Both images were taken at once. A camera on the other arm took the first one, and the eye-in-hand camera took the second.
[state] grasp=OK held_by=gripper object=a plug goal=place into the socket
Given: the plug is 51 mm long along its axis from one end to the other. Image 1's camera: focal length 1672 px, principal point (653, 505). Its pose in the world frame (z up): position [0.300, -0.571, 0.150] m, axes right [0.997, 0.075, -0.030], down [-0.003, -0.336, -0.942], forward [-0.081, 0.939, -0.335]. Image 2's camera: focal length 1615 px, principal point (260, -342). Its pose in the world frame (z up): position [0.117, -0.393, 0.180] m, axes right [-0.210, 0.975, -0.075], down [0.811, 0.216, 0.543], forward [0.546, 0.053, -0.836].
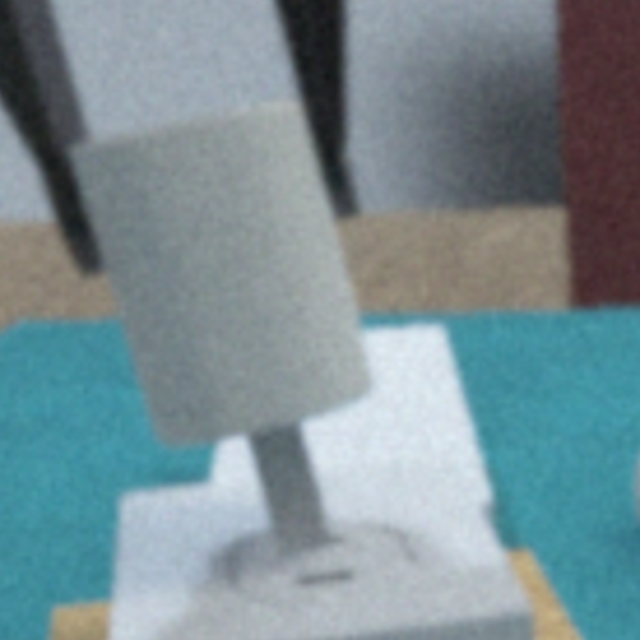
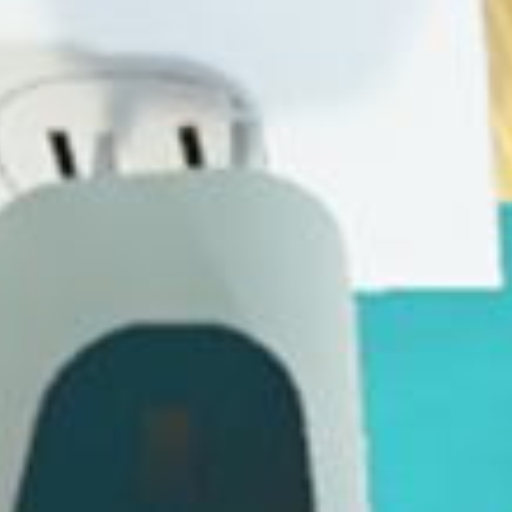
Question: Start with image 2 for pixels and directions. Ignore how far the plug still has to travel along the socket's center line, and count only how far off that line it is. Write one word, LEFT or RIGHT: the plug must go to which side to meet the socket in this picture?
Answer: LEFT
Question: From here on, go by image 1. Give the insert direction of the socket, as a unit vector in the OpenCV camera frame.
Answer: [0.03, 0.94, 0.33]
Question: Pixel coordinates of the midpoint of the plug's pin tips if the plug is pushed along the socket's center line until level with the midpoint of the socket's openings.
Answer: (306, 547)
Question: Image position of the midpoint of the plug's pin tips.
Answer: (305, 538)
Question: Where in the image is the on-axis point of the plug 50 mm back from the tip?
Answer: (191, 132)
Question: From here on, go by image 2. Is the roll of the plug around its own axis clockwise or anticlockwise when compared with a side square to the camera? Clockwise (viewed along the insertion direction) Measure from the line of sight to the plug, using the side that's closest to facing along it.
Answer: anticlockwise
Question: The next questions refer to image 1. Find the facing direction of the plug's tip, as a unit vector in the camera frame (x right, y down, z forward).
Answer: [0.20, 0.94, 0.28]
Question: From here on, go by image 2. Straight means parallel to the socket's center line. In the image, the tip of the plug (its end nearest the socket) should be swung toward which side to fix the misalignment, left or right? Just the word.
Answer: right
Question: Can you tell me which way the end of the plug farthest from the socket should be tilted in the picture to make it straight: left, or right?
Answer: Left
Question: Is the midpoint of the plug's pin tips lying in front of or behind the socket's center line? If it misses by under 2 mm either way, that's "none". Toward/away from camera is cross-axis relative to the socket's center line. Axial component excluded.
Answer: in front
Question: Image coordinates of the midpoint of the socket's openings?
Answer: (127, 152)
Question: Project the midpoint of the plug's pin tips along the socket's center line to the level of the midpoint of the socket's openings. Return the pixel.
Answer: (176, 140)
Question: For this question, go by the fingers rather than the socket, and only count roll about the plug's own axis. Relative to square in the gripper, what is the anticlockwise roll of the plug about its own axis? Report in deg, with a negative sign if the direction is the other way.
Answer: 5
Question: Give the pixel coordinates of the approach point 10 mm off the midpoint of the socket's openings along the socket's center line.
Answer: (111, 239)
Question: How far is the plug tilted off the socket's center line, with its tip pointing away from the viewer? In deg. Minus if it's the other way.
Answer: 10
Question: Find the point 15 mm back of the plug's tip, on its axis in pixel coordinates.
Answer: (166, 267)
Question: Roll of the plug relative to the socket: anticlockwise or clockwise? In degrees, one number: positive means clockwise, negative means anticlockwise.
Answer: 2
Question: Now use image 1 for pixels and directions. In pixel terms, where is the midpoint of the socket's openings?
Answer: (321, 560)
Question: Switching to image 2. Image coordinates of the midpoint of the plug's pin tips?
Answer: (175, 150)
